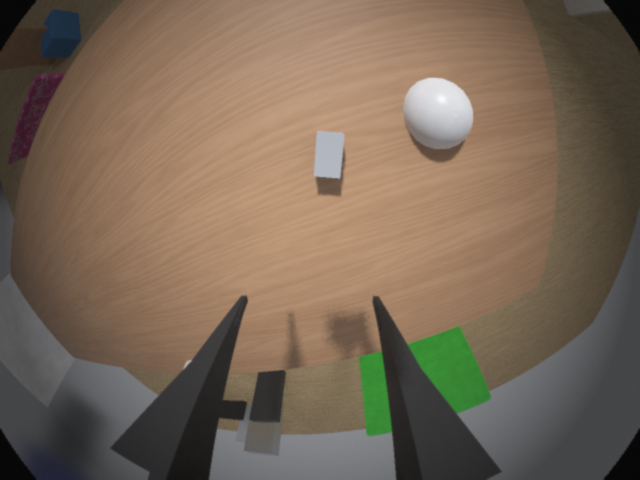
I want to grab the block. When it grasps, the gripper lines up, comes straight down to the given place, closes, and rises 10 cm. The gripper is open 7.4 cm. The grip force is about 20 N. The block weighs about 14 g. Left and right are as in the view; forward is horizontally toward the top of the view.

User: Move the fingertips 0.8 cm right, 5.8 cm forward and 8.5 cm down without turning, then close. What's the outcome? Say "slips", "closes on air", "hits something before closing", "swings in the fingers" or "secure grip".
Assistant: secure grip

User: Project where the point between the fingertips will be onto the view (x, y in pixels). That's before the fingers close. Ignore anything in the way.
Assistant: (323, 166)

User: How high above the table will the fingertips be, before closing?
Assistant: 1.3 cm
